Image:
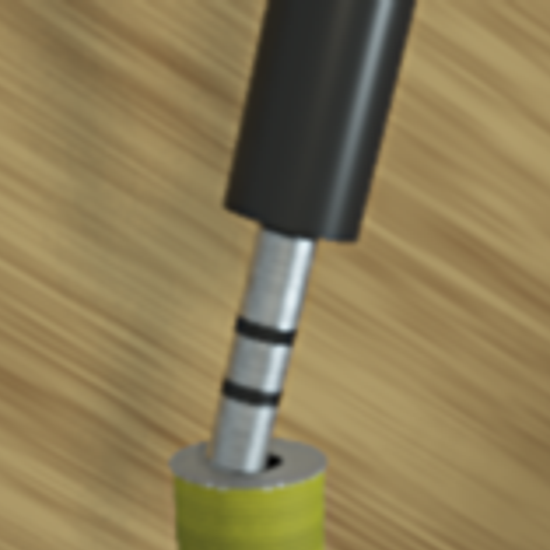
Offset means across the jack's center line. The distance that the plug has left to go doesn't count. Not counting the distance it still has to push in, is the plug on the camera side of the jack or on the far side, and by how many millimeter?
On the camera side, 2.7 mm.
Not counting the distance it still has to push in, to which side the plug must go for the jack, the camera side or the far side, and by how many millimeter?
To the far side, 2.7 mm.
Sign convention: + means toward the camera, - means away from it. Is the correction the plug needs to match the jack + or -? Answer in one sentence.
The correction is -.
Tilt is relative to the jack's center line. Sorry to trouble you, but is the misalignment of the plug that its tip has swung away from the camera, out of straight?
No
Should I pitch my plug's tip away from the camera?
Yes.
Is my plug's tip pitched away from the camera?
No.
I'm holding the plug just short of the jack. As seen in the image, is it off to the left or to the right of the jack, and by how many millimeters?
To the left, 0.9 mm
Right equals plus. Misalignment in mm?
-0.9 mm
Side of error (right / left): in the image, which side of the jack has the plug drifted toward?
Left
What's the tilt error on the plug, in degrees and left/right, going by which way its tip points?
14° left
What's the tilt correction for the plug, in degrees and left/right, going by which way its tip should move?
14° right
